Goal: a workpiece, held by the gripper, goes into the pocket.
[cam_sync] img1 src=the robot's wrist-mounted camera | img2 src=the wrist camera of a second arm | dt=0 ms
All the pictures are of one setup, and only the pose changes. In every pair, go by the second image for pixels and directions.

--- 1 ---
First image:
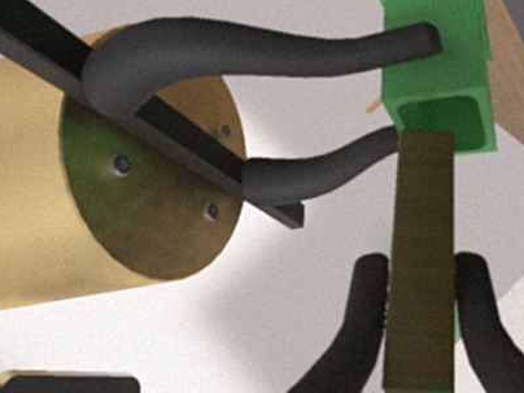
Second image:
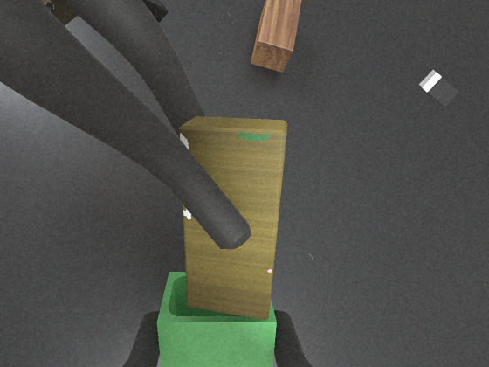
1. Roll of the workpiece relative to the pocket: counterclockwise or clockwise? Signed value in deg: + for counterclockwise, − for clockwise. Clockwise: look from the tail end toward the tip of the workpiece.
-13

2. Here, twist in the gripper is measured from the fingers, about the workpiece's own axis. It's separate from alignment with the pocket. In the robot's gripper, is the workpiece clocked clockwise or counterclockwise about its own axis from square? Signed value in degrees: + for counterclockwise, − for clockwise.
0

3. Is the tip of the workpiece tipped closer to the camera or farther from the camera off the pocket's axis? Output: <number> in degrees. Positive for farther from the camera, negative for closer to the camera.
3
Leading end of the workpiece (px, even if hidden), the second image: [230, 298]
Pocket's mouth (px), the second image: [216, 293]
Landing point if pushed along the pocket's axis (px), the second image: [230, 306]

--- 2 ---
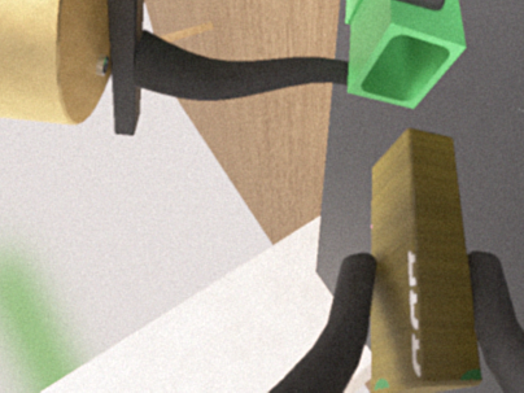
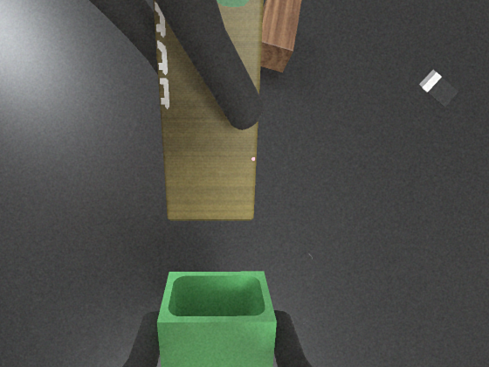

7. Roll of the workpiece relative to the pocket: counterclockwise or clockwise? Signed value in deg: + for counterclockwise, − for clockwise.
0

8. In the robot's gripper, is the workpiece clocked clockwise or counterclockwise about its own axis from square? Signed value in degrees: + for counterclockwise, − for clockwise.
-28

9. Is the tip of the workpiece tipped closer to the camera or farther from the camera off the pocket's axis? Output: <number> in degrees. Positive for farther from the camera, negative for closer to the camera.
0
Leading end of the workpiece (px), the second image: [210, 211]
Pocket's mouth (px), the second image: [216, 293]
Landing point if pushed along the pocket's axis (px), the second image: [211, 293]

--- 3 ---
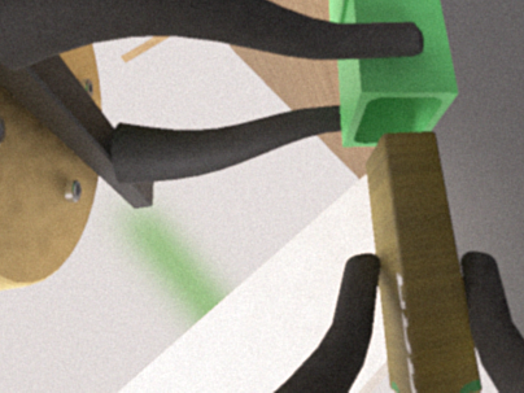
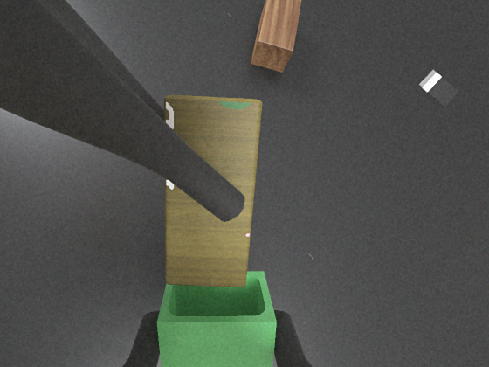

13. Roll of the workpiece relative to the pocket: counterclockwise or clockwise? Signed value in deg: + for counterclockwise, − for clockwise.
0

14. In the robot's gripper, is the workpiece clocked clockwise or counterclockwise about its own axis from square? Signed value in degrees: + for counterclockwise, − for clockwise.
-16

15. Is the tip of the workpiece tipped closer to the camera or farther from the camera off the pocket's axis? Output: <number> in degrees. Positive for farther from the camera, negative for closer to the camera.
-2
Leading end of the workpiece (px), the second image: [206, 274]
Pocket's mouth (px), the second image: [216, 293]
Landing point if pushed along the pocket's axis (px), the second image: [206, 296]

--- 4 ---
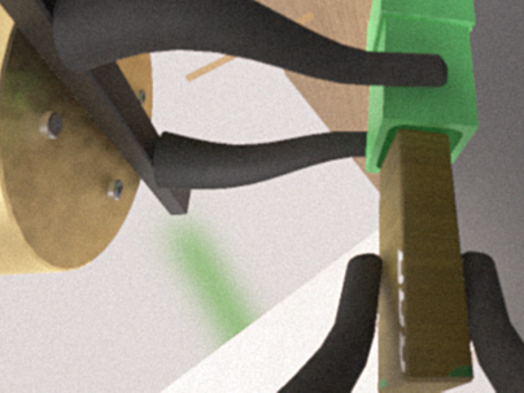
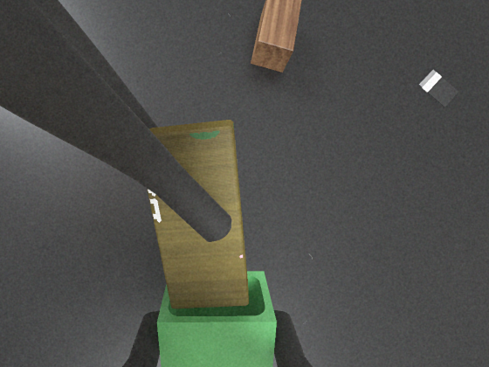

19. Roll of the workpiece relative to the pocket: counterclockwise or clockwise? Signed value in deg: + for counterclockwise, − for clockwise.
-4

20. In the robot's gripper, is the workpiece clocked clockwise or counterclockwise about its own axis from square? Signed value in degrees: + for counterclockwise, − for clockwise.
-17

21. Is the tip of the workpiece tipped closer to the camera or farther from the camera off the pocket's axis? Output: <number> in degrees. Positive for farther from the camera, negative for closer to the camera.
0
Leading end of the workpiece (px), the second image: [211, 293]
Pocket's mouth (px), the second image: [216, 293]
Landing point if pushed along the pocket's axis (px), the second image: [211, 297]

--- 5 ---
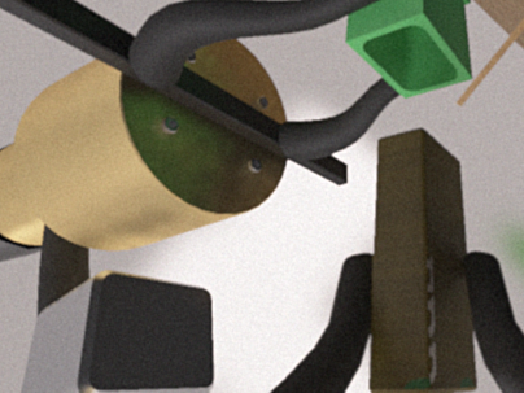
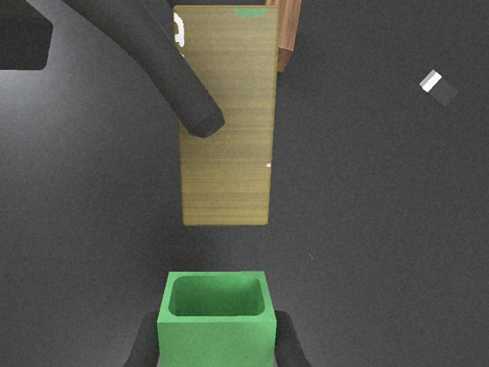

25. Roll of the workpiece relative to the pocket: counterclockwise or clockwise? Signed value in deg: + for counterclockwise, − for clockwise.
0

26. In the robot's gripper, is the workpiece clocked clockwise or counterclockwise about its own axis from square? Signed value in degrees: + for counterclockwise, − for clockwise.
27

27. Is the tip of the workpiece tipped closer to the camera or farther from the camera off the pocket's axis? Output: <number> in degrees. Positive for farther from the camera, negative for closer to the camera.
0
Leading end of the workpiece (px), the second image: [224, 216]
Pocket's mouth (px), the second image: [216, 293]
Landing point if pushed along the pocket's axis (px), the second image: [224, 292]

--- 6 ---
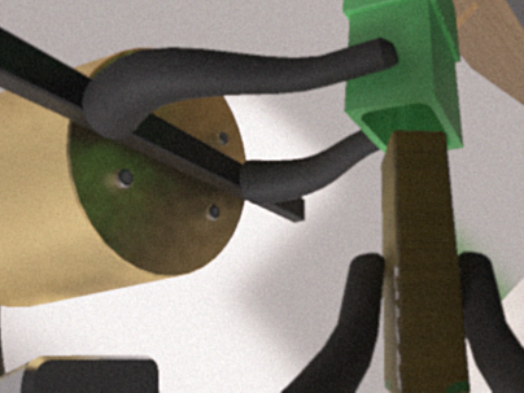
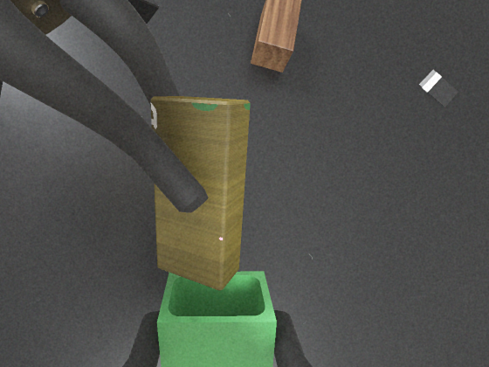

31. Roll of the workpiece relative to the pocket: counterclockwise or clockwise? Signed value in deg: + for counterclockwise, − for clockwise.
-28

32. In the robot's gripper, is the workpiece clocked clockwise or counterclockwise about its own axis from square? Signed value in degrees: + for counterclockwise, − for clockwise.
-12

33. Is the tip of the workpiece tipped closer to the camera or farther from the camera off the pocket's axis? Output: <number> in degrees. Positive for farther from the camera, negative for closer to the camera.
-1
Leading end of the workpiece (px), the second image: [198, 269]
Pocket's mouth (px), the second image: [216, 293]
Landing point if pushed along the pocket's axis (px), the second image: [198, 289]
